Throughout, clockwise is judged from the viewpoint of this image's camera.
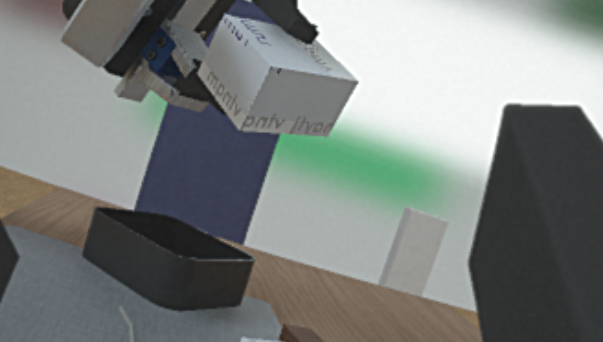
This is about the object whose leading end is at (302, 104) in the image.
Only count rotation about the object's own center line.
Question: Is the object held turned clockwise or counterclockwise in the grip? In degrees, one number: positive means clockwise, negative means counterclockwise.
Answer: -16
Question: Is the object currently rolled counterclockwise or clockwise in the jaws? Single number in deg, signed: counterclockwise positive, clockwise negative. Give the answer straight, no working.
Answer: 16
